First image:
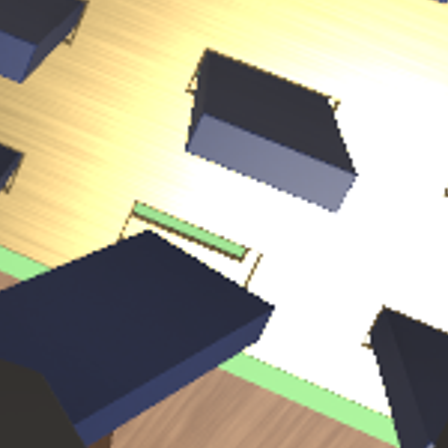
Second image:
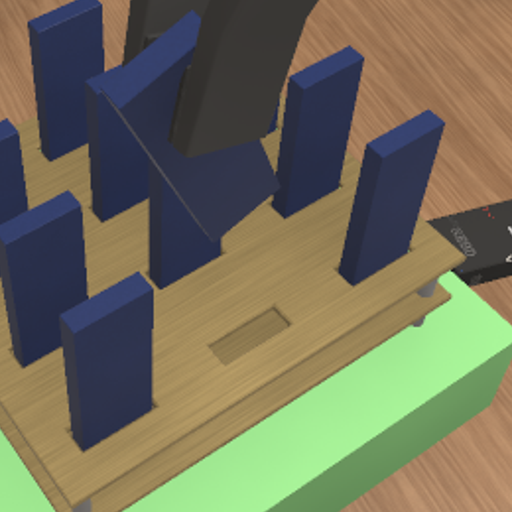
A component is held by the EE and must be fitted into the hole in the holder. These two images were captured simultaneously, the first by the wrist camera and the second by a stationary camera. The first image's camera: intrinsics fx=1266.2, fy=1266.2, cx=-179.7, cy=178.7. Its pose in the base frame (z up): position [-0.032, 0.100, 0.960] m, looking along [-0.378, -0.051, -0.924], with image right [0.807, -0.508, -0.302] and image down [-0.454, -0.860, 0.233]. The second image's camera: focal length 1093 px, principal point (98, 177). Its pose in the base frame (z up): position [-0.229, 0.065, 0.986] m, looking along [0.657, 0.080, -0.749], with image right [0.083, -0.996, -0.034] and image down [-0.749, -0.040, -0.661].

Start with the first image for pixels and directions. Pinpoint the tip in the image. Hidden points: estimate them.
(203, 282)

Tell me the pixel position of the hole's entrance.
(189, 247)

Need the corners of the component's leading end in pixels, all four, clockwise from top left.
(149, 227), (277, 306), (259, 340), (135, 261)

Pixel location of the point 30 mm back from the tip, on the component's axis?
(85, 342)

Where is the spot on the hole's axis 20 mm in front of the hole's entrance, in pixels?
(184, 283)

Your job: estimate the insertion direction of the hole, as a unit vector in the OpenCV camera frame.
[0.30, -0.23, 0.92]

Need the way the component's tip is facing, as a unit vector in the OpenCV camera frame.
[0.69, -0.19, 0.70]

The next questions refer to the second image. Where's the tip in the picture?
(239, 207)

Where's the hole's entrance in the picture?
(249, 333)

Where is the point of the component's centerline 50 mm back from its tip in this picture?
(196, 130)

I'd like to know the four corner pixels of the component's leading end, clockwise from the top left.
(199, 226), (265, 170), (281, 187), (214, 243)

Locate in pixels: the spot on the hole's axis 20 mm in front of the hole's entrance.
(255, 288)

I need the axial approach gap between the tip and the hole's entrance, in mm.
43.5 mm

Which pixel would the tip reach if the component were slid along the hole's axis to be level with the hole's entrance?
(229, 311)

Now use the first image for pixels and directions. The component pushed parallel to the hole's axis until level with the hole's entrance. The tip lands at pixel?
(209, 203)

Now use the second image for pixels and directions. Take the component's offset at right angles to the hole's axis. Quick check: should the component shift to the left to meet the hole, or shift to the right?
It should shift to the right.

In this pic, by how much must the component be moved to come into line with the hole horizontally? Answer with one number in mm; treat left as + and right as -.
-5.9 mm

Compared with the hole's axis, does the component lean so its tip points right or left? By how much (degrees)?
right, 11 deg

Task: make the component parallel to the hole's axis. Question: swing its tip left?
yes

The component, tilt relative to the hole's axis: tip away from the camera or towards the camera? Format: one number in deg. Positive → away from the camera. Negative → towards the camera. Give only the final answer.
24

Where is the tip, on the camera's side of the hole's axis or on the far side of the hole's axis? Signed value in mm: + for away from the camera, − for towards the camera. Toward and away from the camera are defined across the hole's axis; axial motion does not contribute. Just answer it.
6.0

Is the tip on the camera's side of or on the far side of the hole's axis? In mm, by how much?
far side, 6.0 mm

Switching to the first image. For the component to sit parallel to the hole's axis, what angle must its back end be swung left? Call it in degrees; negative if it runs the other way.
-26
